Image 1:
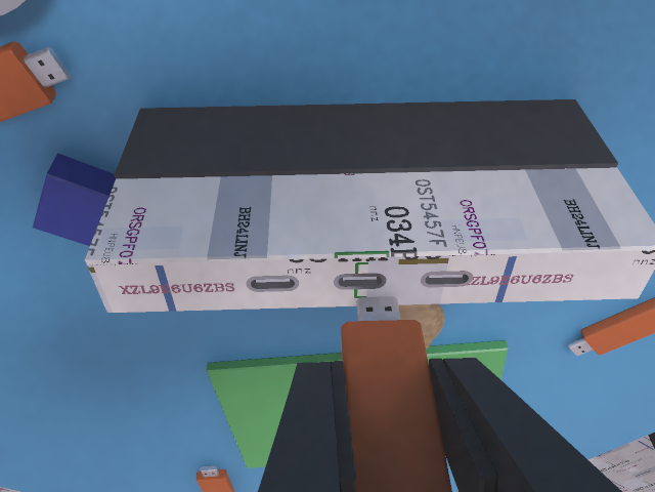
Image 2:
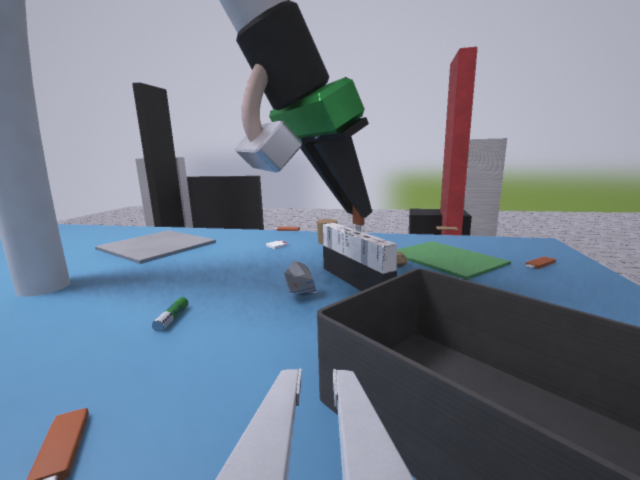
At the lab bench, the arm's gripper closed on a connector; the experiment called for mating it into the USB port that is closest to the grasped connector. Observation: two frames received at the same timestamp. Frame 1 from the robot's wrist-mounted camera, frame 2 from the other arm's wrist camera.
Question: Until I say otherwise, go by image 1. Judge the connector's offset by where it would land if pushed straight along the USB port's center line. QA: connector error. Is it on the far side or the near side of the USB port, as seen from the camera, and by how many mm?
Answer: Far side, 5 mm

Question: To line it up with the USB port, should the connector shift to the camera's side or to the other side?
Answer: the camera's side

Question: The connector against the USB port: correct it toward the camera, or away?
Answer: toward the camera

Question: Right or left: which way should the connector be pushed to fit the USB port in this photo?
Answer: It should be pushed to the left.
